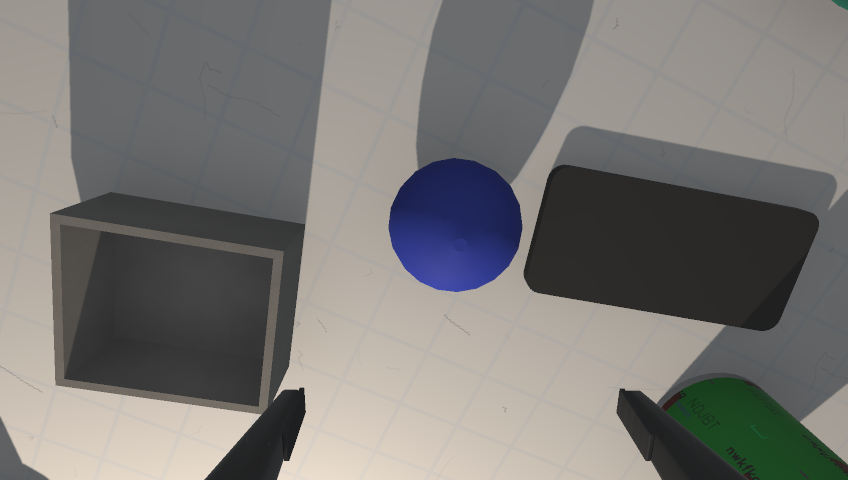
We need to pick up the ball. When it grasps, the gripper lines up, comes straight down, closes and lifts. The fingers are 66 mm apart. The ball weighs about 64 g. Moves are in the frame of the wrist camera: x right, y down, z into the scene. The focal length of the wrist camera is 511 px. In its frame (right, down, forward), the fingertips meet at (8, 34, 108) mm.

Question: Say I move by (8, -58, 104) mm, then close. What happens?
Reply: It slips out as the fingers close.

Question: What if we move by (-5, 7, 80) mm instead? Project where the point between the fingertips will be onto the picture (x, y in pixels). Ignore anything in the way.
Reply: (431, 349)

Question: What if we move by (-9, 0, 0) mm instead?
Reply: (417, 399)

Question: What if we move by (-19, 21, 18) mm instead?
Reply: (378, 460)

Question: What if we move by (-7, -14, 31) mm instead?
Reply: (426, 314)
